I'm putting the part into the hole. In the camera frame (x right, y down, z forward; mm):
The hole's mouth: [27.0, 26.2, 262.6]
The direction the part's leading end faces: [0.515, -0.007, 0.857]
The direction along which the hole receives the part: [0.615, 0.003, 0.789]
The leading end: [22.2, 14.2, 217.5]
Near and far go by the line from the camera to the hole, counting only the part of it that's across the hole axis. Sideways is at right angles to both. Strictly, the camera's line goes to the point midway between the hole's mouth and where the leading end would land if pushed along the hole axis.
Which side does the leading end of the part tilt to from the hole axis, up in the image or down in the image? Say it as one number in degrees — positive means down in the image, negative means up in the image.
-1.6
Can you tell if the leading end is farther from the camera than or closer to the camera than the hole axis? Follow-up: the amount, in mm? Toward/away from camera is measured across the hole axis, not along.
25.5 mm closer
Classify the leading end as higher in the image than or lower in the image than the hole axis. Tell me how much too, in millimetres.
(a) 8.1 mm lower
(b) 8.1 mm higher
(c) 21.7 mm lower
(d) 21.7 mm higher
b
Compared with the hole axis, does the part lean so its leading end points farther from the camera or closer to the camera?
Farther
